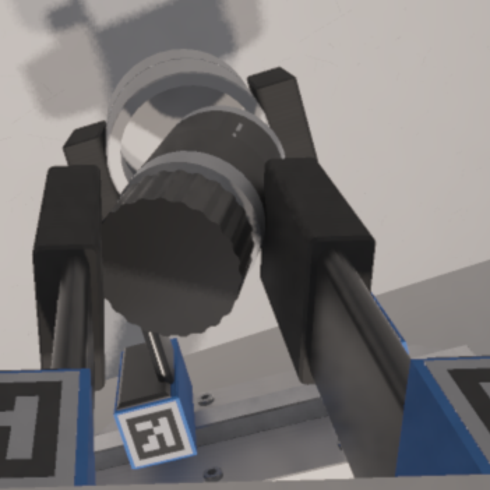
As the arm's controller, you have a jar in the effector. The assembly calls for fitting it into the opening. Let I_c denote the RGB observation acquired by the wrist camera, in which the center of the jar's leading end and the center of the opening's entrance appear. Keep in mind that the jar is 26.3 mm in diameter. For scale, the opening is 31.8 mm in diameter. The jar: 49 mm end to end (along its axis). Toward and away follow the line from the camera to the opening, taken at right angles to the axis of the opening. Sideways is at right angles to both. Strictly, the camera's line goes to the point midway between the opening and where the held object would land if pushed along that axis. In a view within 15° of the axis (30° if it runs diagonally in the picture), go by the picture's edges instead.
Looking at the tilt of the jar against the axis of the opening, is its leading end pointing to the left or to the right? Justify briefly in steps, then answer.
Leading end at [224, 161]
30 mm back along its center line: [191, 219]
If it were straight, that would be at [249, 220]
The difference has a component of 53.8 px to the left
At about 5.61 px/mm, that's 53.8 / 5.61 = 9.6 mm
Its back end leans asin(9.6 / 30) = 19° that way, so its leading end points to the right
Final answer: right
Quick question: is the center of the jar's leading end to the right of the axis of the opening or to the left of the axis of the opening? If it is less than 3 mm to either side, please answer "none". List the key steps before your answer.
Leading end at [224, 161], opening at [189, 152]
Gap along the axis ≈ 11.8 mm
Pushed straight in, it lands at [217, 143]
Its miss has a component of 29.3 px to the right
Scale that way ≈ 4.41 px/mm
Offset = 29.3 / 4.41 = 6.6 mm
Final answer: right
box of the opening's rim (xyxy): [120, 85, 258, 215]
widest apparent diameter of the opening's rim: 139 px
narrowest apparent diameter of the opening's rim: 128 px
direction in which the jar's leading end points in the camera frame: [0.33, -0.37, 0.87]
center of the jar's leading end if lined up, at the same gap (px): [195, 171]
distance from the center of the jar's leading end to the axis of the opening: 6.6 mm
